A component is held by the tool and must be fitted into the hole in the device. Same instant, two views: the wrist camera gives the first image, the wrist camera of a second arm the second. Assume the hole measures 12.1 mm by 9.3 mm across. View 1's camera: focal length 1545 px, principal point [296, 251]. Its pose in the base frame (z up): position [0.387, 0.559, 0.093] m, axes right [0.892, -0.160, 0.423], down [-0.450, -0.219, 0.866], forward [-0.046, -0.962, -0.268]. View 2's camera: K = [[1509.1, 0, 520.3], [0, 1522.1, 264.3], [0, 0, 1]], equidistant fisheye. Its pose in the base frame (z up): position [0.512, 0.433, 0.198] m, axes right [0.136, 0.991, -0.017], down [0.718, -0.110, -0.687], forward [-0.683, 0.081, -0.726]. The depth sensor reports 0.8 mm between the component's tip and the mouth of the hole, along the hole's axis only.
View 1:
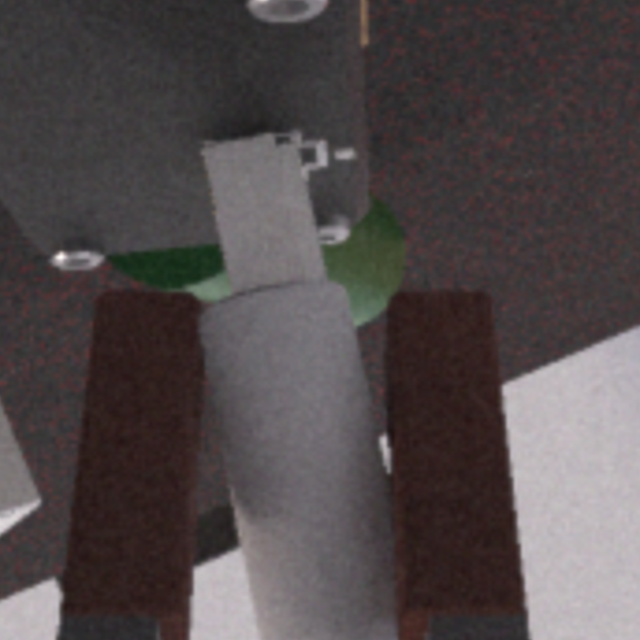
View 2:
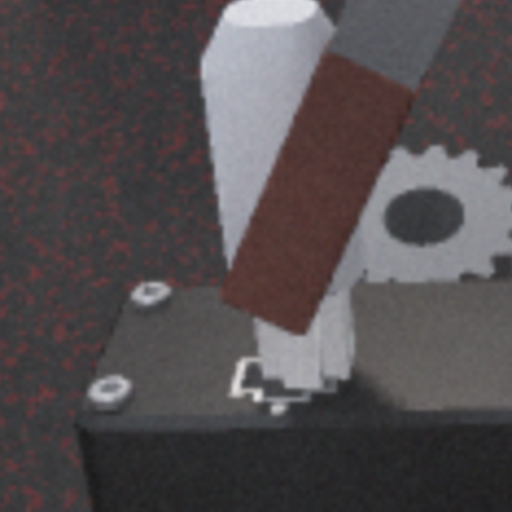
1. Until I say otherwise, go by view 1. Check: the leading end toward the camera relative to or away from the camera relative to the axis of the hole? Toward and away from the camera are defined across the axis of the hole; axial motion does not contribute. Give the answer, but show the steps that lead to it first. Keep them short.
View 1: leading end at [239, 159], hole at [257, 160]
View 2: leading end at [309, 364], hole at [286, 375]
Let g be the gap along the axis, d the offset away from view 1's camera, and s the offset to the right in view 1
s ≈ -1.7 mm
In view 1 it looks -0.2 mm out along the axis: 0.94 g + 0.33 d = -0.2
In view 2 it looks 3.2 mm across the axis (right is positive): -0.97 d - 0.24 s = 3.2
Solving: g = 0.8 mm, d = -2.9 mm
=> Toward
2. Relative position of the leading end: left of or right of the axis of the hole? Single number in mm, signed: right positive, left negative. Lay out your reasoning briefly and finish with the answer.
Leading end at [239, 159], hole at [257, 160]
Gap along the axis ≈ 0.8 mm
Pushed straight in, it lands at [239, 152]
Its miss has a component of 17.8 px left
Scale that way ≈ 10.37 px/mm
Offset = 17.8 / 10.37 = 1.7 mm
=> -1.7
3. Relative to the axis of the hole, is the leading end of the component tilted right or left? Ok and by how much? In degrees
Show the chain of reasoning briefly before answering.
Leading end at [239, 159]
30 mm back along its center line: [304, 465]
If it were straight, that would be at [265, 471]
The difference has a component of 39.6 px right
At about 11.1 px/mm, that's 39.6 / 11.1 = 3.6 mm
Its back end leans asin(3.6 / 30) = 7° that way, so its leading end points left
=> Left, 7 deg
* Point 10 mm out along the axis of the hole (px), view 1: [266, 258]
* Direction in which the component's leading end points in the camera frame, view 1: [-0.20, -0.94, 0.28]
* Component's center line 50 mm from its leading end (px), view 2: [271, 19]
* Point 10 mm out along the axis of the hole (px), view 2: [279, 309]
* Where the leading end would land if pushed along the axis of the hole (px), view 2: [309, 369]
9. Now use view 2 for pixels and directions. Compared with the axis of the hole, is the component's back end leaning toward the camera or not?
Yes
